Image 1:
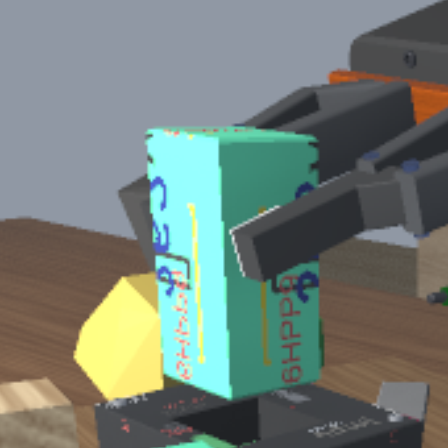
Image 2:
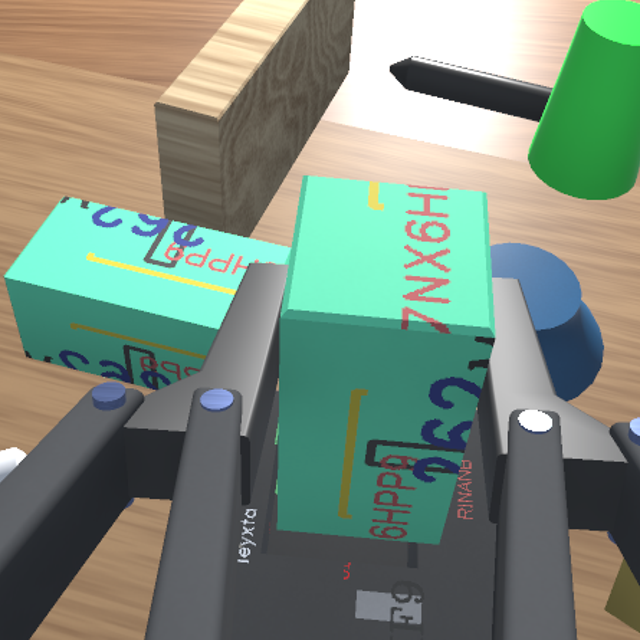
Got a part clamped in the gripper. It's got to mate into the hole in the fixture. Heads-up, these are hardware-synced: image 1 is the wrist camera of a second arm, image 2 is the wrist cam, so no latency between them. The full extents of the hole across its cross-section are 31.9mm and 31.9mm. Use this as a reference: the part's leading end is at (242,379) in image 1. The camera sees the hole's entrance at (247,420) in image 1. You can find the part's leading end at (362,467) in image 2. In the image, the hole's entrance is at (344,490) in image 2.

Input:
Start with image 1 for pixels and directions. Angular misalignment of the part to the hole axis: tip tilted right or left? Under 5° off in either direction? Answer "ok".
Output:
ok
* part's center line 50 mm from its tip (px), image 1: (234,195)
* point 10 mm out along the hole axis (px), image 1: (245,386)
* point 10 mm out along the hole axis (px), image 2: (348,464)
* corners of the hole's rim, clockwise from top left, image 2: (280,420), (419,433), (417,568), (260,553)
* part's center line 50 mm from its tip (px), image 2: (383,310)
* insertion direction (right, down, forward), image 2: [-0.07, 0.74, 0.67]
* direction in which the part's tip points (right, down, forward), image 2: [-0.07, 0.72, 0.69]
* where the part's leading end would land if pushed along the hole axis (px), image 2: (358,496)
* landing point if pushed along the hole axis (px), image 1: (244,417)
